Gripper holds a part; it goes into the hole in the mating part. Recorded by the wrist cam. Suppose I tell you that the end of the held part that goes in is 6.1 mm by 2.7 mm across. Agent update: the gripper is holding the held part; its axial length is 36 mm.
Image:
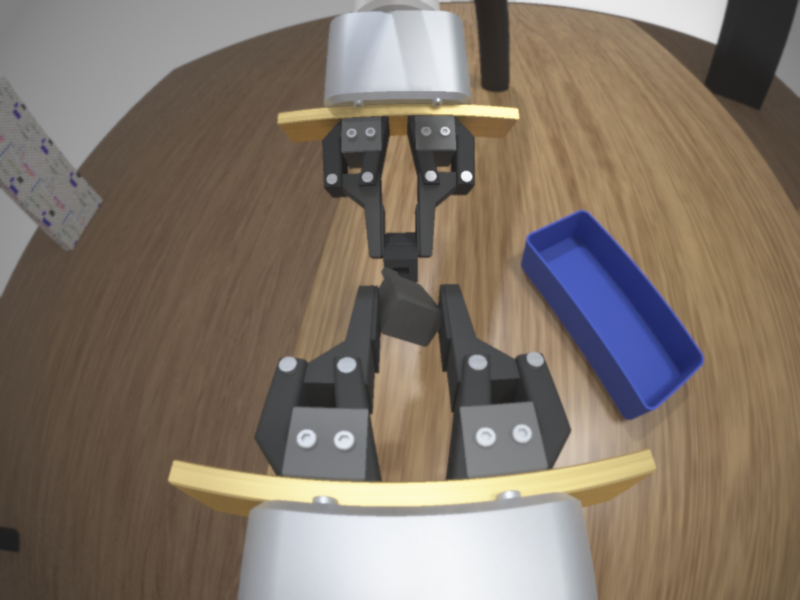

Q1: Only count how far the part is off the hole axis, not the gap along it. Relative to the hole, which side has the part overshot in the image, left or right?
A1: Left
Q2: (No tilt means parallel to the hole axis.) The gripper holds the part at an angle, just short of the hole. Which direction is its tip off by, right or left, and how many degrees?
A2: Left, 13.8 degrees
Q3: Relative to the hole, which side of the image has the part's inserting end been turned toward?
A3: Left
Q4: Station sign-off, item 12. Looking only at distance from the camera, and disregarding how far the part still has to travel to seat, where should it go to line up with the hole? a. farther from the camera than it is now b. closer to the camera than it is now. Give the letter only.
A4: a
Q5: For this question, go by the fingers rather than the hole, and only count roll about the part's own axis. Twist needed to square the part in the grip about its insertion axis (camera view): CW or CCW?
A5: CCW
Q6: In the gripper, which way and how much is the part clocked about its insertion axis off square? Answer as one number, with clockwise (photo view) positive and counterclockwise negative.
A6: 30.6°
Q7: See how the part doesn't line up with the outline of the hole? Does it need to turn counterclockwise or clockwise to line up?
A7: counterclockwise
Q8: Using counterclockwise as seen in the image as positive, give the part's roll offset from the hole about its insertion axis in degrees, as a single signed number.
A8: -30.5
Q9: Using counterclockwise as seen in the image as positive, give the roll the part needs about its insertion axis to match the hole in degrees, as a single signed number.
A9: 30.5
